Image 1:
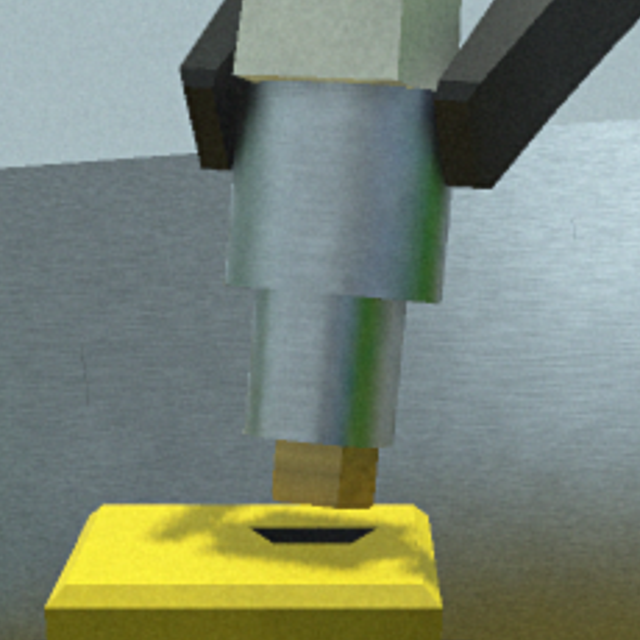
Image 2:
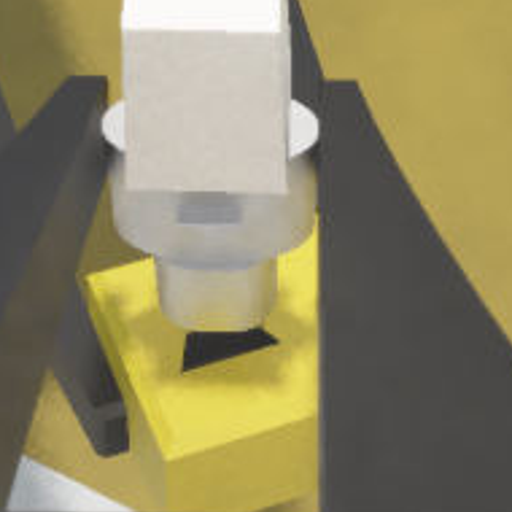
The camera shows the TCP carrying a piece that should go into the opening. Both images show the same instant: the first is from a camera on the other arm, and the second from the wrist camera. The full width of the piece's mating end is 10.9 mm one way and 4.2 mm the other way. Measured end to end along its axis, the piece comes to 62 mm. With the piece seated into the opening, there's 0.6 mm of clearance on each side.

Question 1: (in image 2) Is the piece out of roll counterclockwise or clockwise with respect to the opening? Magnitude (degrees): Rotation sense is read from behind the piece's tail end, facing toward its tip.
23.3° clockwise
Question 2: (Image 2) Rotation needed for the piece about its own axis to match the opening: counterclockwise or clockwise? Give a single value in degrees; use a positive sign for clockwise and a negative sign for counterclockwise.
-23.3
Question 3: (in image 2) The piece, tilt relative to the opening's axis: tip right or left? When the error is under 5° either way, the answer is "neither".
neither
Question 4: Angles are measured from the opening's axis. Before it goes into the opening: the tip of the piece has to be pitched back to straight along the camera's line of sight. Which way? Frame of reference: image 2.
Toward the lens
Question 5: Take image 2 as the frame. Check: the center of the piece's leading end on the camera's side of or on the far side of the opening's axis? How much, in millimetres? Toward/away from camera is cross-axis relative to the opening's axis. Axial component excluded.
1.5 mm to the far side
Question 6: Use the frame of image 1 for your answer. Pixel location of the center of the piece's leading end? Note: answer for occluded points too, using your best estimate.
(313, 503)
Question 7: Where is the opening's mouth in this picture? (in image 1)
(313, 535)
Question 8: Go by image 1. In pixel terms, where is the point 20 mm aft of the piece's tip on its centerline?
(331, 291)
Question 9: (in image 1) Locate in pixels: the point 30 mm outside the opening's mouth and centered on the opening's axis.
(310, 220)
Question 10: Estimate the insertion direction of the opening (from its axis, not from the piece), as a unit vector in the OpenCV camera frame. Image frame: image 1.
[0.00, 0.93, 0.38]
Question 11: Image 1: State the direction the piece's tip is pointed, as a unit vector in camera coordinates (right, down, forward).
[-0.09, 0.97, 0.21]
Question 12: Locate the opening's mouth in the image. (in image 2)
(223, 341)
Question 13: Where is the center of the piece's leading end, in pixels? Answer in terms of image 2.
(218, 311)
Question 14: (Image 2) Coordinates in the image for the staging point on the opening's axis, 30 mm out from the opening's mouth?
(225, 163)
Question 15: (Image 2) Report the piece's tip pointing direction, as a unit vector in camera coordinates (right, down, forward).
[-0.01, 0.57, 0.82]
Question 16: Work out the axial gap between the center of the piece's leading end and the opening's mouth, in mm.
3.7
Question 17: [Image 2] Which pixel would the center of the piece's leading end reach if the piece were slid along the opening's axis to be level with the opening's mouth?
(218, 331)
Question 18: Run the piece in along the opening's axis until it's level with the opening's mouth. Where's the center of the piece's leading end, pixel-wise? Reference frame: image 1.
(313, 540)
